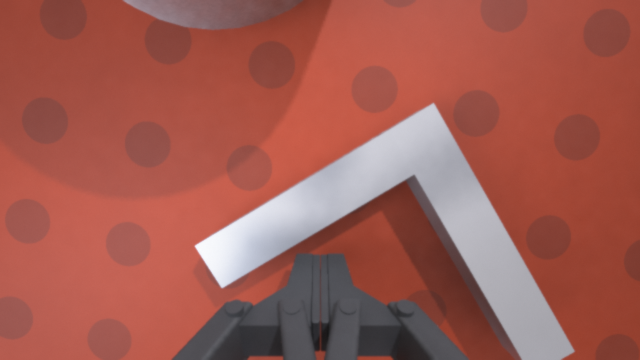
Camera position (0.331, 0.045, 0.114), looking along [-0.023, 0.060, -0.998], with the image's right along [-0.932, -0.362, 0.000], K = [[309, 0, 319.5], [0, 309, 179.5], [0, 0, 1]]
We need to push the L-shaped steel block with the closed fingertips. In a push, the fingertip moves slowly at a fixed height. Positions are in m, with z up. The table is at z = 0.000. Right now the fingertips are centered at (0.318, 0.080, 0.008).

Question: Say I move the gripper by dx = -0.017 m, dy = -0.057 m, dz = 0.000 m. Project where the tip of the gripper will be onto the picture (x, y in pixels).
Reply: (428, 131)

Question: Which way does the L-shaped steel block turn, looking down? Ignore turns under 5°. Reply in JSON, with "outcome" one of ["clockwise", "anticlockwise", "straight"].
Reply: {"outcome": "clockwise"}
